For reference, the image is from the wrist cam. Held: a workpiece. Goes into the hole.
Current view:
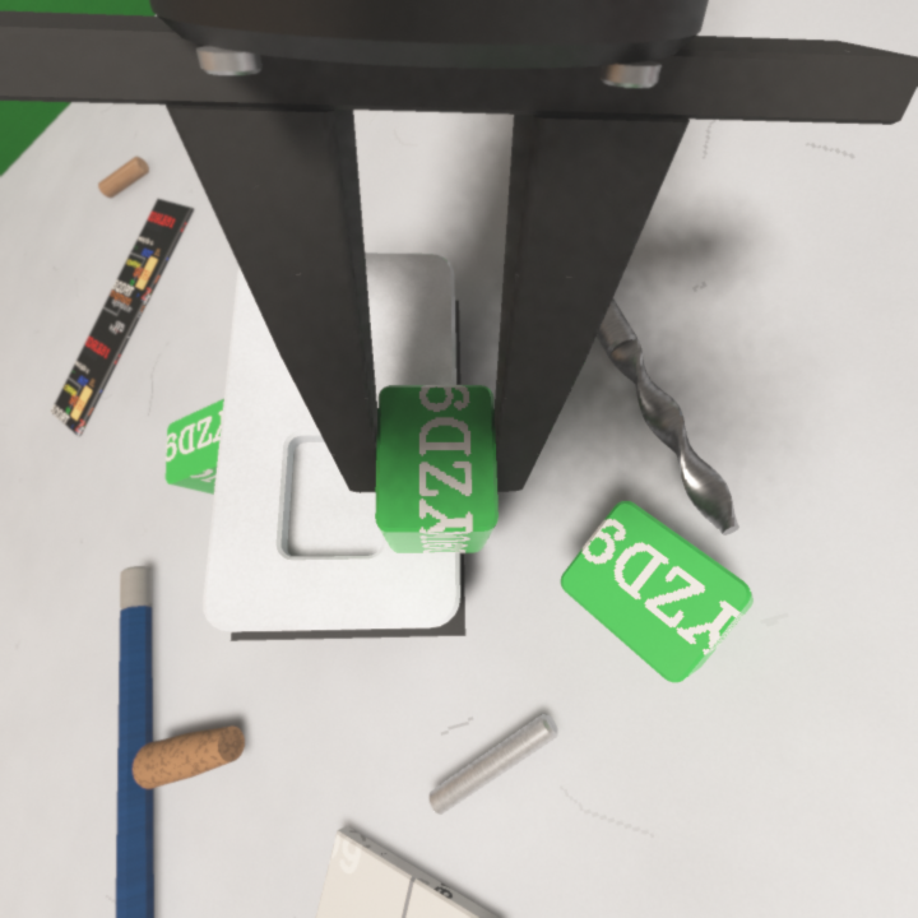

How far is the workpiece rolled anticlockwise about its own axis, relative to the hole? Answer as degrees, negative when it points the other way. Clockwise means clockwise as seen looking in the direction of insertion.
0
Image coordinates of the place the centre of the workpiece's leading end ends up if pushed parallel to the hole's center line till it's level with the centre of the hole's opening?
(437, 493)
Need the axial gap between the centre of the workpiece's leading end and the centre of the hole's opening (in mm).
1.1
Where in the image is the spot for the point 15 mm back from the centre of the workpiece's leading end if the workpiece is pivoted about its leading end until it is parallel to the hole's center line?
(436, 474)
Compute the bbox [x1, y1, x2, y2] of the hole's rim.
[279, 433, 383, 556]
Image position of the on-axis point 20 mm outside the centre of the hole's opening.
(313, 468)
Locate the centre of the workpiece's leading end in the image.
(437, 492)
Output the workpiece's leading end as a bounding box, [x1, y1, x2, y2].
[391, 438, 482, 550]
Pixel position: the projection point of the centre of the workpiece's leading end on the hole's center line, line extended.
(332, 491)
